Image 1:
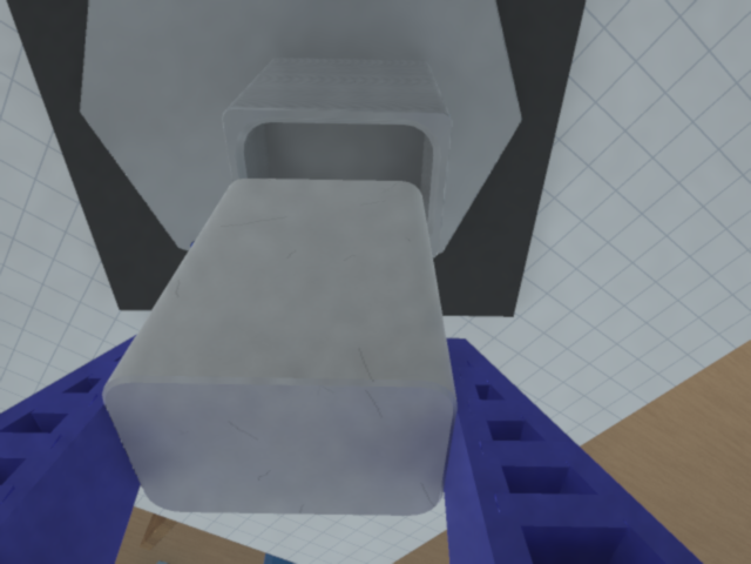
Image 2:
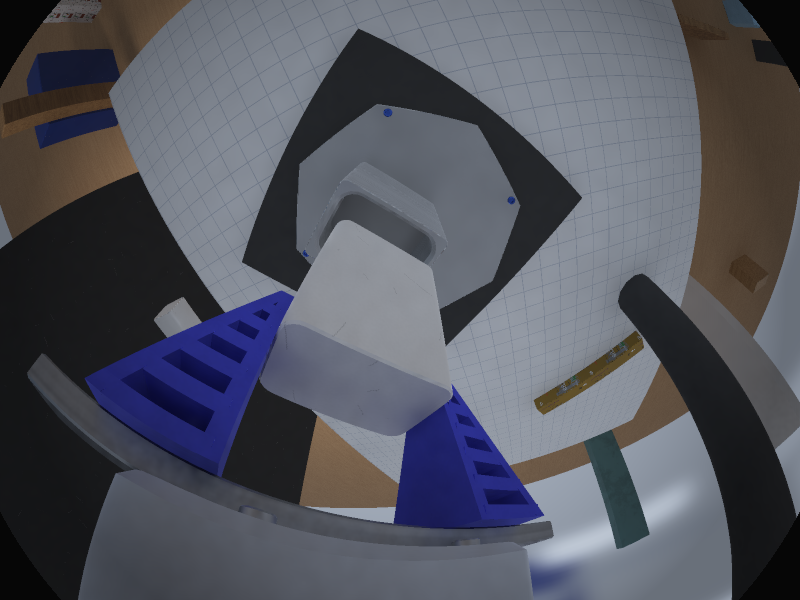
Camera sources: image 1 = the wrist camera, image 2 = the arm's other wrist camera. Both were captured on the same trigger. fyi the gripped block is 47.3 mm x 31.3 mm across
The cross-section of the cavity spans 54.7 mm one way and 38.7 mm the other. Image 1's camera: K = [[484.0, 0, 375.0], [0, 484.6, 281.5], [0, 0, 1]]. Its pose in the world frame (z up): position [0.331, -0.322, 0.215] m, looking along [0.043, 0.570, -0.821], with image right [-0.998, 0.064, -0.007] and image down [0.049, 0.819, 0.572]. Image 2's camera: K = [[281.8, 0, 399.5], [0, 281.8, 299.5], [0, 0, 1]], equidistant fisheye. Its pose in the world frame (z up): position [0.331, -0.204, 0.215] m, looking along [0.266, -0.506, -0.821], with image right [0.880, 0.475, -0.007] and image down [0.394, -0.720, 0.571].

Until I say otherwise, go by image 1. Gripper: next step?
It's lined up and straight, so slide it straight in.
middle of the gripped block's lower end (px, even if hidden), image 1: (326, 236)
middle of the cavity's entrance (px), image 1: (339, 191)
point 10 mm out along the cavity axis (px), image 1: (336, 205)
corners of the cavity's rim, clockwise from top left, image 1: (237, 123), (436, 127), (426, 248), (255, 245)
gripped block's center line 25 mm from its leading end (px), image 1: (316, 295)
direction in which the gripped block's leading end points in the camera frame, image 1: [0.01, -0.57, 0.82]
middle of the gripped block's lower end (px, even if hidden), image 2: (372, 270)
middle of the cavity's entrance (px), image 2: (374, 246)
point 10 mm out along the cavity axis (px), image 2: (372, 254)
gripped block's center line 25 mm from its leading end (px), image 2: (366, 304)
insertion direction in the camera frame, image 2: [0.01, -0.57, 0.82]
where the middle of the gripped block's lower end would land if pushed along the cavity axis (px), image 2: (377, 246)
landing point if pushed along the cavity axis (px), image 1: (334, 193)
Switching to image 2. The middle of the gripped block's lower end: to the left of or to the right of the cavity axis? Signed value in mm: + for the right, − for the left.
1.5
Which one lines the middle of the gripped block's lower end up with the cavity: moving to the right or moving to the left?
left
